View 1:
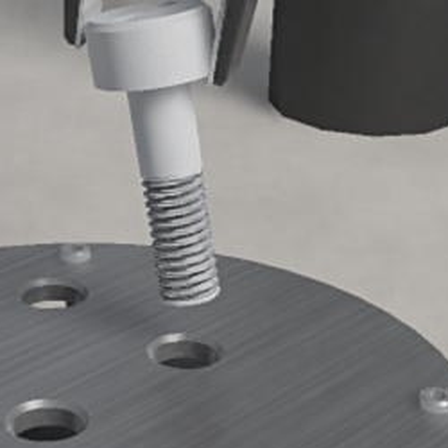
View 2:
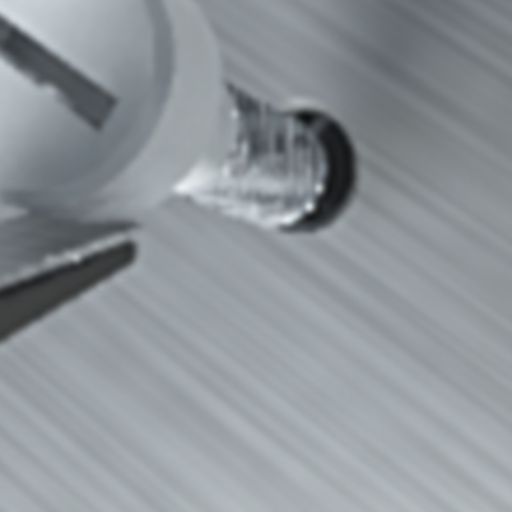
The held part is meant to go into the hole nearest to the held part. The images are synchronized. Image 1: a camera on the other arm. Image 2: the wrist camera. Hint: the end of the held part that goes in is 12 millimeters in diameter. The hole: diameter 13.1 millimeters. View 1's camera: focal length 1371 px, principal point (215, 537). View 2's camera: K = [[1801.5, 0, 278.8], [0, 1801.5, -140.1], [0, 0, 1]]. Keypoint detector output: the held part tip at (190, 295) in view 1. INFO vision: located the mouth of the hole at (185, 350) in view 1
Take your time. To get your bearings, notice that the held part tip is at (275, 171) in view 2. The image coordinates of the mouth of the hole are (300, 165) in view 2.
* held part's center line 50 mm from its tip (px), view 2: (57, 73)
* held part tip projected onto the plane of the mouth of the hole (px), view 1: (189, 345)
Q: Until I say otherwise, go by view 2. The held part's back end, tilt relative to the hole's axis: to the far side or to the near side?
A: near side
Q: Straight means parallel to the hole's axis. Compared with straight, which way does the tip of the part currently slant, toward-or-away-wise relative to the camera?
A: Away from the camera
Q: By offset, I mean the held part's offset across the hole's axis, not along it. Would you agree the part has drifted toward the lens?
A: Yes
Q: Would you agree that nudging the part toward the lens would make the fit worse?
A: Yes
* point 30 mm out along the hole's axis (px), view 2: (170, 172)
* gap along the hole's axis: 10.8 mm
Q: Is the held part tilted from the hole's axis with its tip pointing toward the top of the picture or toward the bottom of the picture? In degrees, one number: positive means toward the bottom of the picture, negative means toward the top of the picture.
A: 10
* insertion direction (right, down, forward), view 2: [0.44, 0.13, 0.89]
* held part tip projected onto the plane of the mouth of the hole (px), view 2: (317, 168)
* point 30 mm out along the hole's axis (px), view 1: (189, 205)
